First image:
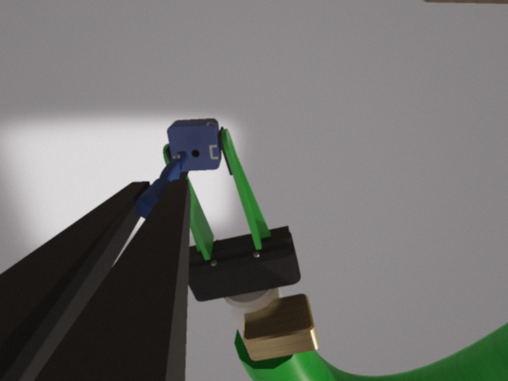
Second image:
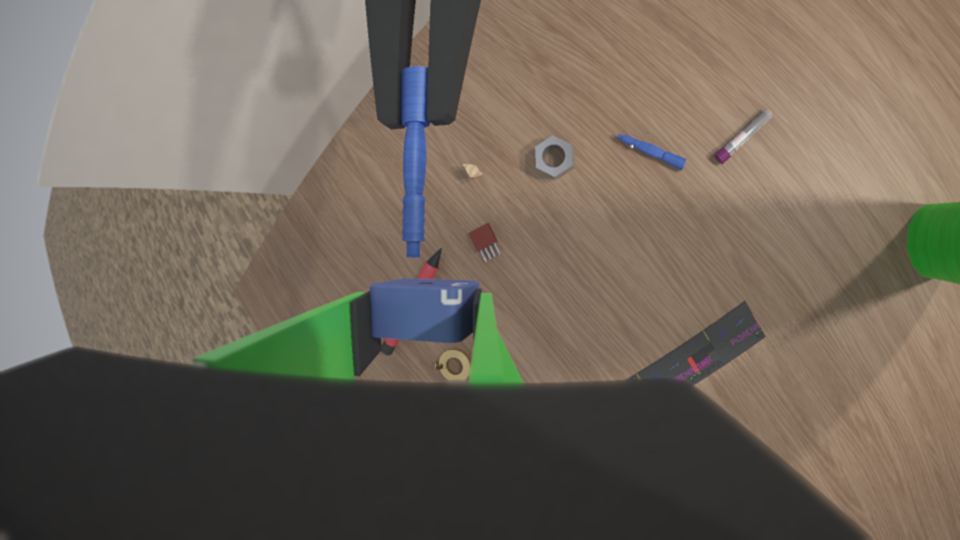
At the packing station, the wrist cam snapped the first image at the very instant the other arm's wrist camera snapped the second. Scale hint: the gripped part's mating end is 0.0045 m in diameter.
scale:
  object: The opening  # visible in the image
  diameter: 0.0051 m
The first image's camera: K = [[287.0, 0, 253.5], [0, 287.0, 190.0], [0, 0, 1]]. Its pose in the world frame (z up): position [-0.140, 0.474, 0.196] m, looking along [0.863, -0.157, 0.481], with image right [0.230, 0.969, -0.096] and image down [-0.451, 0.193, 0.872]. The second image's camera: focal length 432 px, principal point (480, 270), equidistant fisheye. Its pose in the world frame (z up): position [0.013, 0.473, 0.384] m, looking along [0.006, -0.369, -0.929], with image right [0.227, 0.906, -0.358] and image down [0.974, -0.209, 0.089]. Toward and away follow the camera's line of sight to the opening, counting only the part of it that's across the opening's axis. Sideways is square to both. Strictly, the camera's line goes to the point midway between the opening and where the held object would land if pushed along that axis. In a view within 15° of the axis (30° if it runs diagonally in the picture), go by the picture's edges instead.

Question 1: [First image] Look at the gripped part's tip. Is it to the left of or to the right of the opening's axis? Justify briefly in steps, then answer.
Leading end at (183, 154), opening at (195, 153)
Gap along the axis ≈ 8.0 mm
Pushed straight in, it lands at (186, 150)
Its miss has a component of 9.8 px left
Scale that way ≈ 1.68 px/mm
Offset = 9.8 / 1.68 = 5.8 mm
Answer: left

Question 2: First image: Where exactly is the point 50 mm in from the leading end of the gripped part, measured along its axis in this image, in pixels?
(159, 193)

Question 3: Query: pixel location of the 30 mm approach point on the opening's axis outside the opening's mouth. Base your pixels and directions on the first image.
(185, 172)

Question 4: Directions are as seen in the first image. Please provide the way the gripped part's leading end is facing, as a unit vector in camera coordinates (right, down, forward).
[-0.01, -0.45, 0.90]

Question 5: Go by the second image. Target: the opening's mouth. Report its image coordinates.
(426, 283)

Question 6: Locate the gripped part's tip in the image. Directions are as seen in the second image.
(413, 257)

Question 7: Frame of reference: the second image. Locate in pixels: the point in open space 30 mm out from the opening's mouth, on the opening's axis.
(427, 188)

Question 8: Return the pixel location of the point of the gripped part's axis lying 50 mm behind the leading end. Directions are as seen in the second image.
(416, 107)

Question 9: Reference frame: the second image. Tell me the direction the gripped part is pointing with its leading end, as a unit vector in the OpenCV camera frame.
[-0.01, 1.00, 0.05]

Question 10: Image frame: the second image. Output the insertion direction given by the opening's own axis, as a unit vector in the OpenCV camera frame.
[-0.01, 1.00, 0.05]

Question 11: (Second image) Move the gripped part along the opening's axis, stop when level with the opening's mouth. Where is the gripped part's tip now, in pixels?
(413, 282)
